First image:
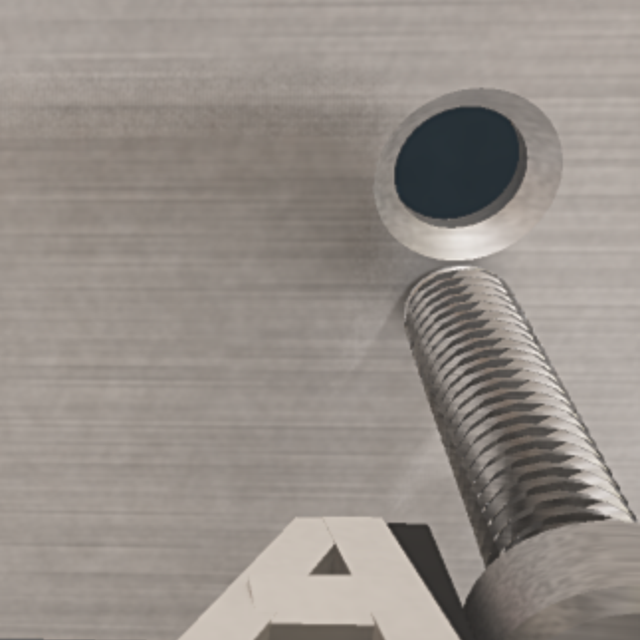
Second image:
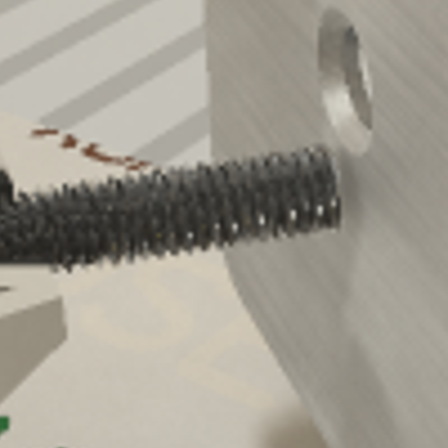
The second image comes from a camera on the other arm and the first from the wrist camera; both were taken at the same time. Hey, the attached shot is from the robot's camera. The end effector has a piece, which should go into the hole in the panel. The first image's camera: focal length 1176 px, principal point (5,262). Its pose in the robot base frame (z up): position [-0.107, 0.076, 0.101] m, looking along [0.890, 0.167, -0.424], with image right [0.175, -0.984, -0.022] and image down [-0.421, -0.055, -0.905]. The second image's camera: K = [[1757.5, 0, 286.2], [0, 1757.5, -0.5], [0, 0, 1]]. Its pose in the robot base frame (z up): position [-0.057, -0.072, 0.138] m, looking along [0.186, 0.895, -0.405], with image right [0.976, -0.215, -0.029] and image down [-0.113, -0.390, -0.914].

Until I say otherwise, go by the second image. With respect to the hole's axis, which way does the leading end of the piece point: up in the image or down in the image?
down
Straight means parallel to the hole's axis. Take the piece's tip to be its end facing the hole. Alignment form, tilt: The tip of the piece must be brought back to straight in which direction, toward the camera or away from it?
The tip must be brought back 5° away from the camera.
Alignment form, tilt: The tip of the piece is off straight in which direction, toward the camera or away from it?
The tip is off straight by 5° toward the camera.
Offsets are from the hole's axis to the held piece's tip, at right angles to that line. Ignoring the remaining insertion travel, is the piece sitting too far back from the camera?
Yes.
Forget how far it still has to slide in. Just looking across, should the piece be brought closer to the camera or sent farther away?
closer
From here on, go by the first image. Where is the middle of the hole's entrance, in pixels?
(467,177)
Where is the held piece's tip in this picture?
(457,311)
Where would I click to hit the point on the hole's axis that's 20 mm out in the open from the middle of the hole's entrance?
(578,308)
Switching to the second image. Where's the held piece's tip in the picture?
(332,187)
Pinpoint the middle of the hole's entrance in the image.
(344,80)
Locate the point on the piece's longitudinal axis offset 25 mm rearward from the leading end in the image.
(46,230)
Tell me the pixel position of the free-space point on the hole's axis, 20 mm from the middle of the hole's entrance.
(116,123)
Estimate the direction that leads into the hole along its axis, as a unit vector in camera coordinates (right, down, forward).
[0.94, -0.16, 0.30]
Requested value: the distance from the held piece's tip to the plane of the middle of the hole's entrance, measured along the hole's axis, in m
0.0013 m
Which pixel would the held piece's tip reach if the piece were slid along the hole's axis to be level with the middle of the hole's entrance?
(347,184)
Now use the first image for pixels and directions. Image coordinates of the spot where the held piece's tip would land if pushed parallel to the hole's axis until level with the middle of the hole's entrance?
(452,303)
